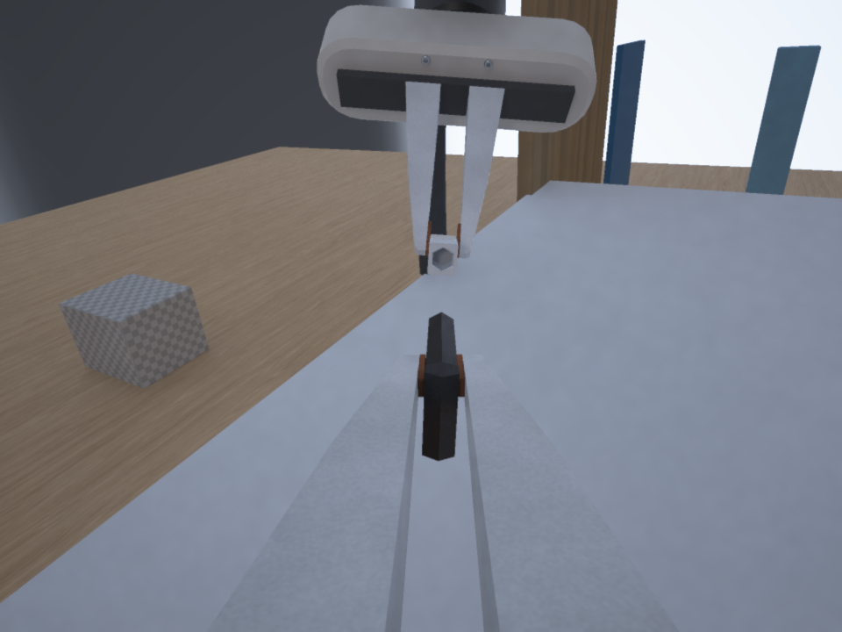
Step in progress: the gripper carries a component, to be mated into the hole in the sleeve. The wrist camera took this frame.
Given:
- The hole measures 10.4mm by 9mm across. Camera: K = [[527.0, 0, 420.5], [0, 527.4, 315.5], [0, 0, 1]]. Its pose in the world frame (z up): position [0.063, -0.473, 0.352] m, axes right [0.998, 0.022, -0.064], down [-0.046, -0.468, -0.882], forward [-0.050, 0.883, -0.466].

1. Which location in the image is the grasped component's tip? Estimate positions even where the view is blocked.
x=440, y=324
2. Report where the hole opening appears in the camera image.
x=442, y=259
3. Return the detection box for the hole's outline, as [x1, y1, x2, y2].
[432, 248, 453, 270]
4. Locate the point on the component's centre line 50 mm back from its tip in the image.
x=441, y=386
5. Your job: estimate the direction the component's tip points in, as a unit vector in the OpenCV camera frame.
[0.03, -0.29, 0.96]
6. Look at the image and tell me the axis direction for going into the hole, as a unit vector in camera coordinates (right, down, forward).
[0.03, -0.29, 0.96]
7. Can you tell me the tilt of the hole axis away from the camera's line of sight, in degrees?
11°
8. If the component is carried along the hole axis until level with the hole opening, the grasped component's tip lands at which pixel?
x=440, y=284
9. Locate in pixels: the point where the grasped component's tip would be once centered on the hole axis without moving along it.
x=443, y=292
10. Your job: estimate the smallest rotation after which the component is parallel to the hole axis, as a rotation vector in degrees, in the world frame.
[0, 0, 0]
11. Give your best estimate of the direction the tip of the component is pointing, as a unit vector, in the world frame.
[0.00, 0.98, -0.20]
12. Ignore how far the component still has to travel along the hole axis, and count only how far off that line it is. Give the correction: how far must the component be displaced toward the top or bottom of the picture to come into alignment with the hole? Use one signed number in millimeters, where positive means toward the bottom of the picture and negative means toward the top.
-11.2 mm
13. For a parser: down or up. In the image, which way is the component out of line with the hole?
down
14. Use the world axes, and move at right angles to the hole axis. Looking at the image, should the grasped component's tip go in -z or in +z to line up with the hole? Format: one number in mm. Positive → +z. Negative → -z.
10.9
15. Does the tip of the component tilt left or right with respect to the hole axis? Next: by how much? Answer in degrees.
0°
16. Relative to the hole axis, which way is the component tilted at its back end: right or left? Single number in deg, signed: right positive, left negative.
0
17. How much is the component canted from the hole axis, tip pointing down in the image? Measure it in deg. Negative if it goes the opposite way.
0
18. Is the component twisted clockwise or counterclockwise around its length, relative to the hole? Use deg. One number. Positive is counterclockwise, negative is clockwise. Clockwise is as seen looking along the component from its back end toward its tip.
2
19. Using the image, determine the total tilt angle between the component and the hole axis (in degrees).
0°
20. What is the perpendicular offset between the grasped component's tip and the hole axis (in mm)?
11.2 mm
